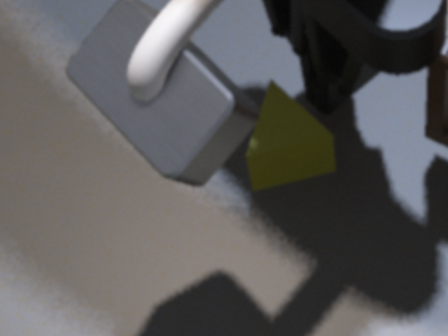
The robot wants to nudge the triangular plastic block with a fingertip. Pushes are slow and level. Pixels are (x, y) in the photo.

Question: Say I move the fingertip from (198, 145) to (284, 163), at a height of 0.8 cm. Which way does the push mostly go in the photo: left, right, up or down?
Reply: right

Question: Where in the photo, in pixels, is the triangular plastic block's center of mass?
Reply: (285, 141)

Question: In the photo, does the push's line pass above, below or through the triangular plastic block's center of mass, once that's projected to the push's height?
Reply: Below it

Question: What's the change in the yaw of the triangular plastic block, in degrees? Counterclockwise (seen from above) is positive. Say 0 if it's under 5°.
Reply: 58
